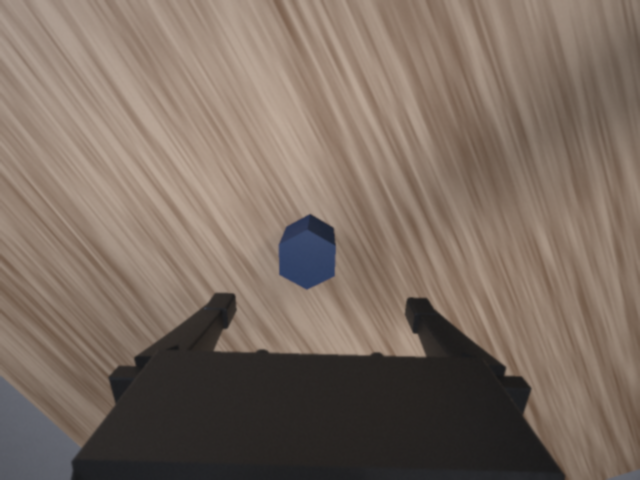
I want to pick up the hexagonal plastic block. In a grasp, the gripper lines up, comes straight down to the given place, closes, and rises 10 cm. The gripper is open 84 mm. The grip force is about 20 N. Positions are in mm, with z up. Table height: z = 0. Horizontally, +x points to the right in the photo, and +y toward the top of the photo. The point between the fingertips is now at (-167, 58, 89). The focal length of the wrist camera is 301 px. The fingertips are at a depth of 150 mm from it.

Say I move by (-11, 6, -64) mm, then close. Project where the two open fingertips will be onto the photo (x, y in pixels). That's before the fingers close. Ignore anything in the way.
(245, 246) and (366, 249)

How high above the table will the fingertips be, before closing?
25 mm

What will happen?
It's held firmly, and lifts cleanly.

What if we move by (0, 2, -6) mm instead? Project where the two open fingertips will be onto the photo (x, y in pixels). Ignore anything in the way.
(239, 292) and (402, 296)

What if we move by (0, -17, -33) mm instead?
(253, 299) and (389, 302)

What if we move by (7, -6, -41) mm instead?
(267, 276) and (399, 279)

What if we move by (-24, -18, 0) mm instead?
(193, 332) and (355, 336)

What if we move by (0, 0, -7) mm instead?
(240, 295) and (401, 299)

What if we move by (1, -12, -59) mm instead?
(263, 272) and (383, 275)

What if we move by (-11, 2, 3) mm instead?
(211, 301) and (383, 305)

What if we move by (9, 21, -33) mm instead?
(264, 240) and (410, 244)
